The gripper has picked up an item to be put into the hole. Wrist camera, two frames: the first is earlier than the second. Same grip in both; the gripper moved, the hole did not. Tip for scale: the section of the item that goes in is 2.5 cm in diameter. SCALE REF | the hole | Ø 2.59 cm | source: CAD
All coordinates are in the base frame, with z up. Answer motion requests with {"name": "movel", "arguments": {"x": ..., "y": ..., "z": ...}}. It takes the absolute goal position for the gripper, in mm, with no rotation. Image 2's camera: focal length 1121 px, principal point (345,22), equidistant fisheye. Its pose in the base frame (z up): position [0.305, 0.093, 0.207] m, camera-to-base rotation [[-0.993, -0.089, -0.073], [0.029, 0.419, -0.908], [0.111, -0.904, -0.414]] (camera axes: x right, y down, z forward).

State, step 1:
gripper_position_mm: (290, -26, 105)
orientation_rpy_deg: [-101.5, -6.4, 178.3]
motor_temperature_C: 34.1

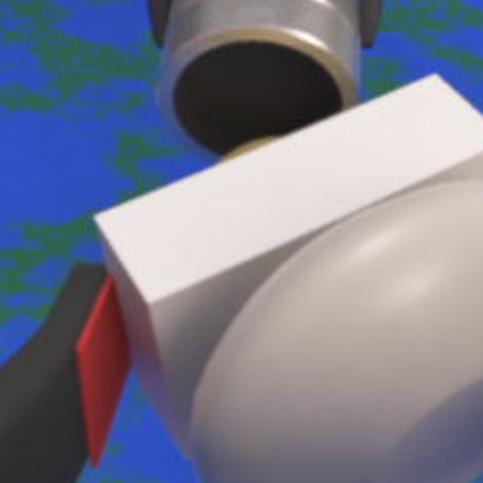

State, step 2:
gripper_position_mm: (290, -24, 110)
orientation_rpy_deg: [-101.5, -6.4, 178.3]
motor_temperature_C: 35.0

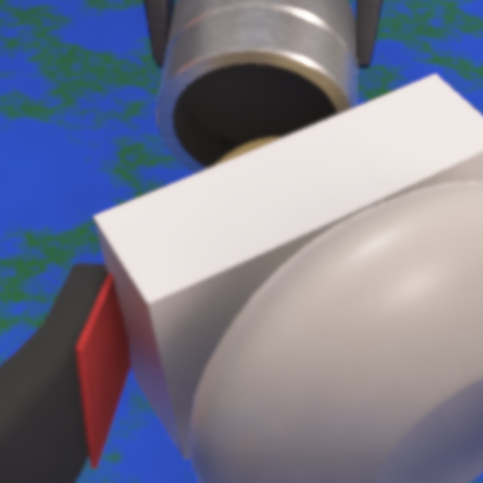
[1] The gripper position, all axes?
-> (290, -24, 110)
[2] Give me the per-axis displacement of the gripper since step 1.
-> (0, 2, 5)
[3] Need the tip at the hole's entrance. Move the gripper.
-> {"name": "movel", "arguments": {"x": 290, "y": -34, "z": 116}}
